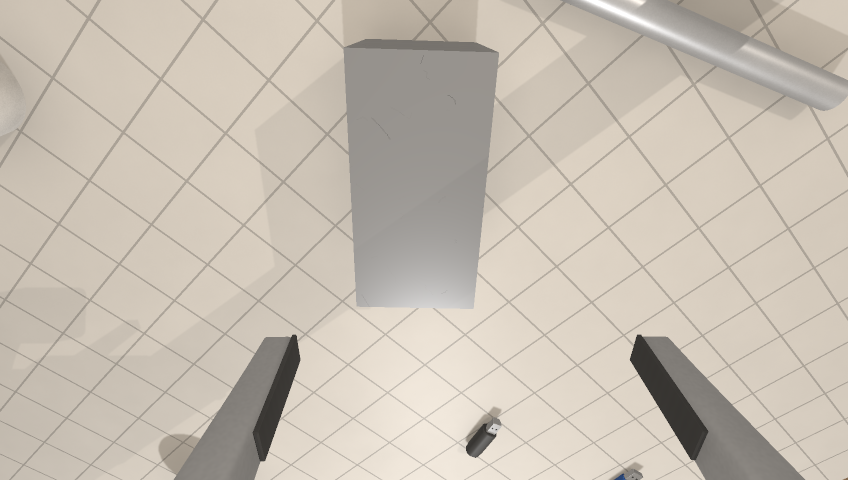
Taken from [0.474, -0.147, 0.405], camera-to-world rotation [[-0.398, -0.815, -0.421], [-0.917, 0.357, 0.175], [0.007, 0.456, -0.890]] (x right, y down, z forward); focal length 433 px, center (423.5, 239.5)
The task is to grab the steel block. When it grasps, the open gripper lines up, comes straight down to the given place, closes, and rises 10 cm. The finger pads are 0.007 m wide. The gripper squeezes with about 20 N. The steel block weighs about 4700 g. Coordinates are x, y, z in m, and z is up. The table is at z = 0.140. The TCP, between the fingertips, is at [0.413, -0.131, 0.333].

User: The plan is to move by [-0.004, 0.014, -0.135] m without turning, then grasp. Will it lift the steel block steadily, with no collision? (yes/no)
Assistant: no

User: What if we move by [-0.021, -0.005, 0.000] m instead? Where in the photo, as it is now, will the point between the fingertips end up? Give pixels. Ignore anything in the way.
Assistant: [519, 404]

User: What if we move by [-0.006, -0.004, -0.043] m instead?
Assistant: [471, 263]

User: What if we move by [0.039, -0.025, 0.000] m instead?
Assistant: [522, 133]

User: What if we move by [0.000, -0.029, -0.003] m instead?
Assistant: [594, 294]

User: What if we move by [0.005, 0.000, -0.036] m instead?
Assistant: [447, 250]

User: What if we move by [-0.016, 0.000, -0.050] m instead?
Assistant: [469, 280]

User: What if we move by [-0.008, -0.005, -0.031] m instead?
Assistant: [481, 286]

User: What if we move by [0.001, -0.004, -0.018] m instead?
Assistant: [471, 291]
